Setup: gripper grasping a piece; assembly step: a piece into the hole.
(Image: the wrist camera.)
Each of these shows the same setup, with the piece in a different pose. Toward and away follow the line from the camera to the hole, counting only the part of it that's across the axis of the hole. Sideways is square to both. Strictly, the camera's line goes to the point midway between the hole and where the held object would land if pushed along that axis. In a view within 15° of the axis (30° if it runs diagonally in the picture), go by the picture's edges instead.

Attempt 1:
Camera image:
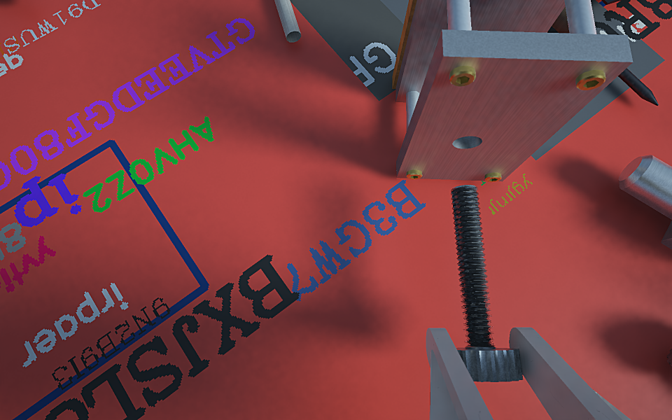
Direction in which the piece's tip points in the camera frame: [-0.01, -0.96, 0.28]
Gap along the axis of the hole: 12.9 mm

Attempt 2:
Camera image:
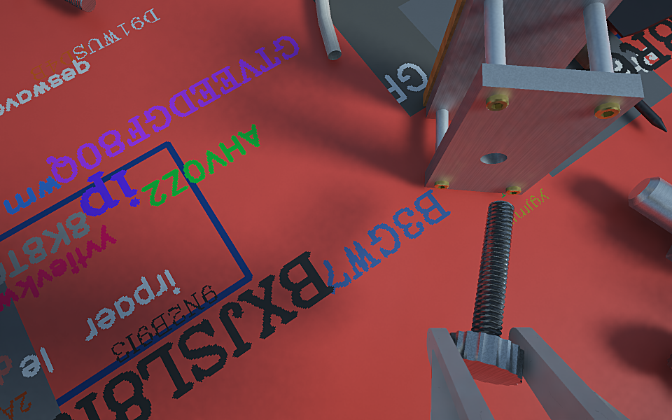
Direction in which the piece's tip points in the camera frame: [0.30, -0.82, 0.50]
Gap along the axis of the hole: 16.8 mm

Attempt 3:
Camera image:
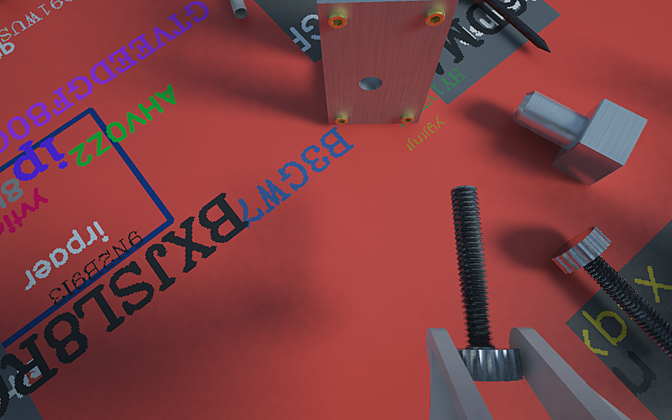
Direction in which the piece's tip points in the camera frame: [-0.01, -0.96, 0.29]
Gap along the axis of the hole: 45.8 mm

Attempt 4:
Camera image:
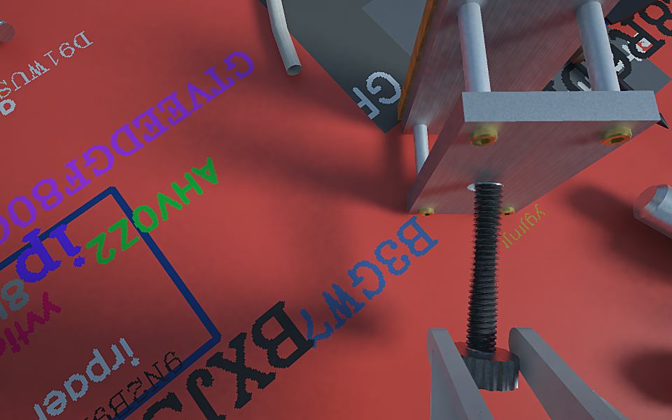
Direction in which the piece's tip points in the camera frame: [0.08, -0.99, 0.08]
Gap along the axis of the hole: 1.2 mm

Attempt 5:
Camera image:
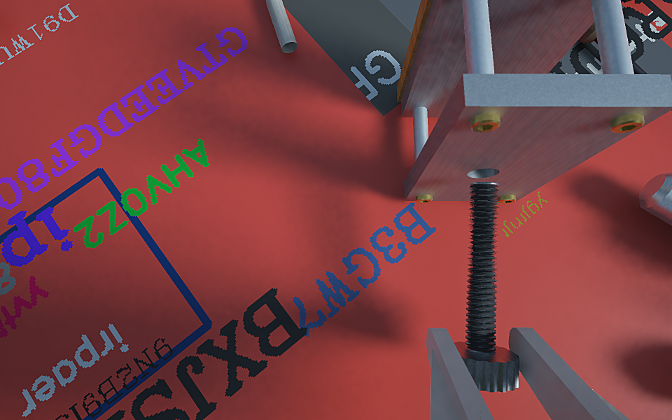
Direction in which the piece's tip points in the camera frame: [0.04, -1.00, 0.05]
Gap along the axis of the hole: 3.0 mm

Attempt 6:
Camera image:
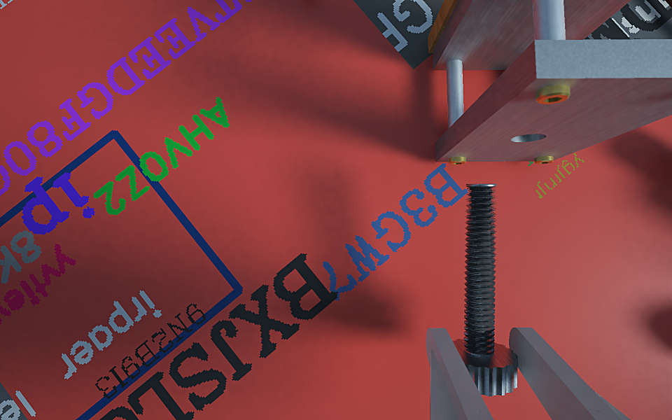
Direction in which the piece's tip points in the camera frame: [-0.01, -1.00, -0.07]
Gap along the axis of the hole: 11.6 mm

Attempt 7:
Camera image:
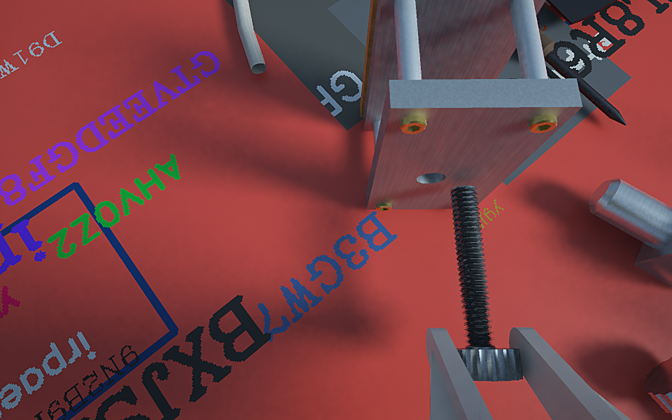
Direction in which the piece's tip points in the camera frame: [-0.01, -0.95, 0.30]
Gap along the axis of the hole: 2.2 mm

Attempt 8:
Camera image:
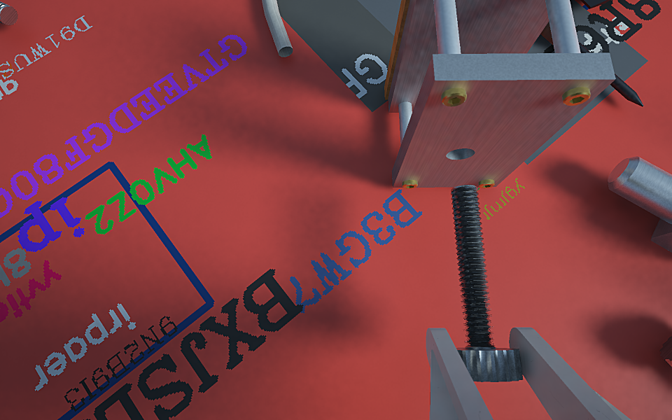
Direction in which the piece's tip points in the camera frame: [-0.01, -0.96, 0.28]
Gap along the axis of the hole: 11.1 mm
